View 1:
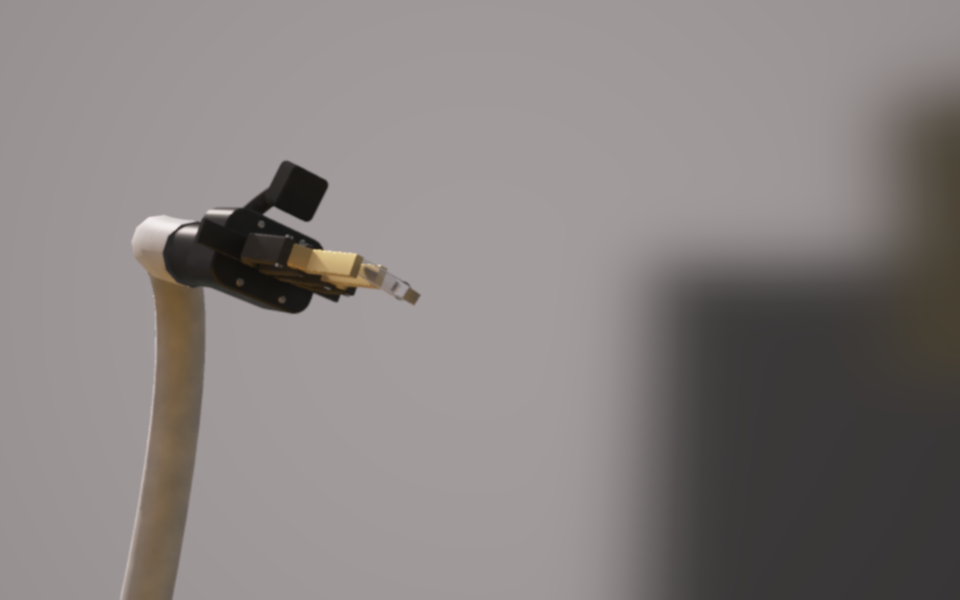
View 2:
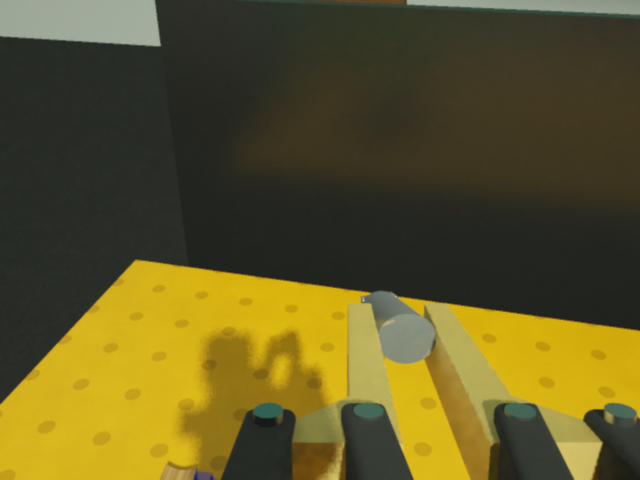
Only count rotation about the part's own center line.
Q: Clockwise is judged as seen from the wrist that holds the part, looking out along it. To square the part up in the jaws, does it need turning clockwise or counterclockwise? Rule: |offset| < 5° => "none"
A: Clockwise
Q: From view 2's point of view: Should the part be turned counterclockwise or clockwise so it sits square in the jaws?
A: Clockwise
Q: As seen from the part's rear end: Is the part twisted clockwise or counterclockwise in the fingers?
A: Counterclockwise
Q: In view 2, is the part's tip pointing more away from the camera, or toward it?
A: Away
